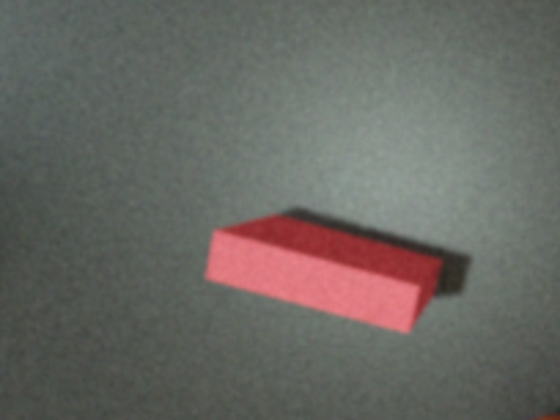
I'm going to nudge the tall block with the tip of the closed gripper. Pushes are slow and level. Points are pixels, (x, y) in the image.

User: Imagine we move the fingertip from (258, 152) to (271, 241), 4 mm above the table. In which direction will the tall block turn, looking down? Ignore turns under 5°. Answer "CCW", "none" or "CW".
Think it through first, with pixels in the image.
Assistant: In the image, it goes mostly down.
The center of mass is at (336, 268). Projected to the push's height, it's at (352, 258).
The push's line passes left of the center of mass.
Pushing down, left of the center of mass, turns it counterclockwise.
Answer: CCW
